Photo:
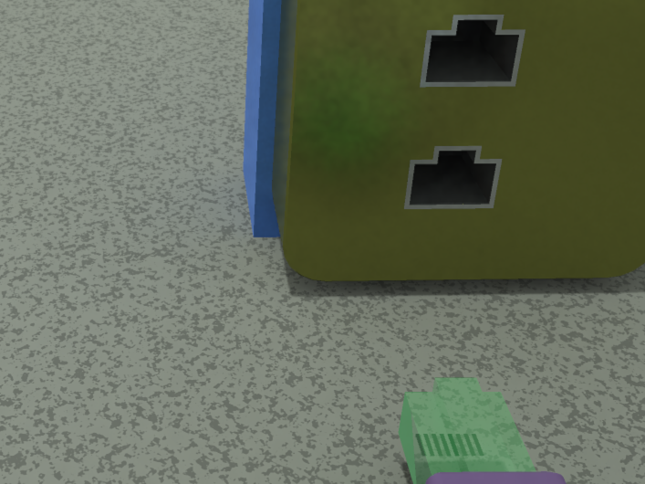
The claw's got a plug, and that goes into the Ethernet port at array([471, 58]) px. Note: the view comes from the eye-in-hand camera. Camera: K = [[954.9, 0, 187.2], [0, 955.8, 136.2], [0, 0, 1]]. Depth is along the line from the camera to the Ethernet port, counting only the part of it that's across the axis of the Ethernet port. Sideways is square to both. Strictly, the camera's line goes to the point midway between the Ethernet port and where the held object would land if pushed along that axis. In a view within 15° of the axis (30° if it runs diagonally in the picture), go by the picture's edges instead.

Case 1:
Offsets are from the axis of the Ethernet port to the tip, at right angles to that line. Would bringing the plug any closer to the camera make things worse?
No
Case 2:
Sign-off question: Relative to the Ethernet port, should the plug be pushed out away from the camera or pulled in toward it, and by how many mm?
In toward the camera, 23.7 mm
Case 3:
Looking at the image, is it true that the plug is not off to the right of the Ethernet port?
Yes
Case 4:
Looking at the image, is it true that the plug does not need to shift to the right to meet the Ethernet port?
No
